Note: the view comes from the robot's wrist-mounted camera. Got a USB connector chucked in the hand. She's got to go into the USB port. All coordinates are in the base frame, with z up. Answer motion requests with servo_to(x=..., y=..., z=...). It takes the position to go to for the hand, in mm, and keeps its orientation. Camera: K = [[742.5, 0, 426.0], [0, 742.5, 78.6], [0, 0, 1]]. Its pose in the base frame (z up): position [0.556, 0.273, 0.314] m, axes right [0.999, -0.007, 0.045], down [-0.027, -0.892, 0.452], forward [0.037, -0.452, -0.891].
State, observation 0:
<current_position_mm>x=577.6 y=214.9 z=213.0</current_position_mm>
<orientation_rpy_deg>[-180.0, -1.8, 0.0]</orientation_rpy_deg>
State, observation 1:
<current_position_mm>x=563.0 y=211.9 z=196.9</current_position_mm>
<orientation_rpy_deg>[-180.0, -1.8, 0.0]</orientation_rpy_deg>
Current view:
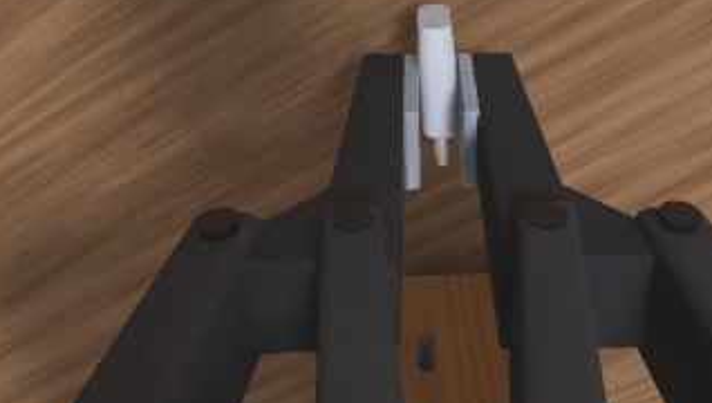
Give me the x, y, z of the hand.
x=563.0 y=211.9 z=196.9
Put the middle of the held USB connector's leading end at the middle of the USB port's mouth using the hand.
servo_to(x=559.4, y=171.2, z=205.4)
